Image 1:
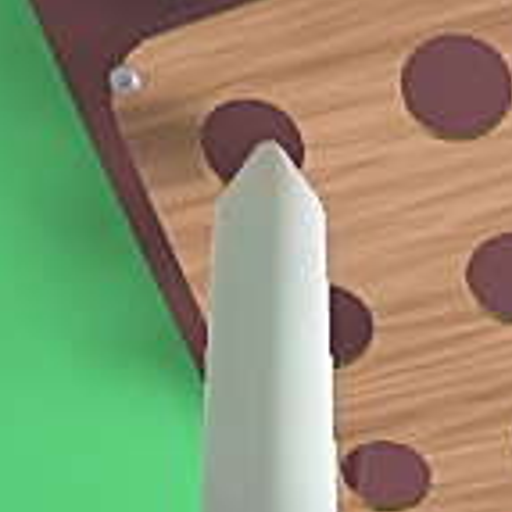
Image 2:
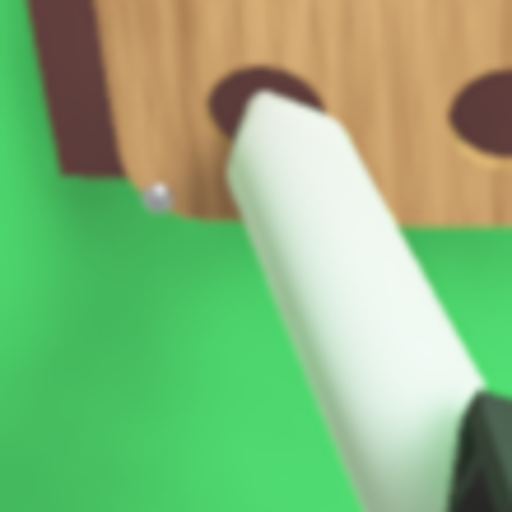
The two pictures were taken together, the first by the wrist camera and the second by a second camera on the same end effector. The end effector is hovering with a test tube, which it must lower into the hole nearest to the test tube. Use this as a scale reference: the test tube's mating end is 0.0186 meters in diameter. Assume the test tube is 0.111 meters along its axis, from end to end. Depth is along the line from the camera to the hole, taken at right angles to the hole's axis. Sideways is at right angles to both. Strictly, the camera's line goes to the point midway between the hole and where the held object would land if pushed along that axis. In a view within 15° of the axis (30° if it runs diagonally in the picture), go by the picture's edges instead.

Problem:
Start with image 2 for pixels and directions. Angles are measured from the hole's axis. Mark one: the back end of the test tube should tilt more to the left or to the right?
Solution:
left
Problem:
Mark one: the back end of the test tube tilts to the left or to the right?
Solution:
right
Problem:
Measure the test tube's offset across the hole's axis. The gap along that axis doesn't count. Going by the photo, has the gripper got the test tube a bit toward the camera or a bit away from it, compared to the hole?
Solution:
A bit toward the camera, 4 mm.
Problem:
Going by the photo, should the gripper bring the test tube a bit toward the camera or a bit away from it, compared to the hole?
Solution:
A bit away from the camera, 4 mm.
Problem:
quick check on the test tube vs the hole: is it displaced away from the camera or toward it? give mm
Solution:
toward the camera, 4 mm
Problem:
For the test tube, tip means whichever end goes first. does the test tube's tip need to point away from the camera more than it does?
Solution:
no
